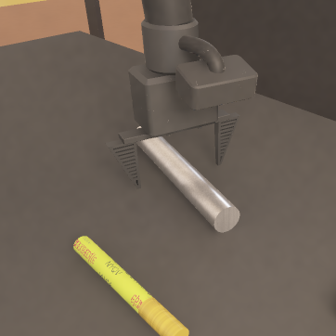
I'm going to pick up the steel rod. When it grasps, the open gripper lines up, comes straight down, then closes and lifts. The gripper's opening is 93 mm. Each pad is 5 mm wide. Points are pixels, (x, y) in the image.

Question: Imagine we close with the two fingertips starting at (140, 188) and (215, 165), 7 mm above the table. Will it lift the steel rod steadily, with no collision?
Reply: Yes.
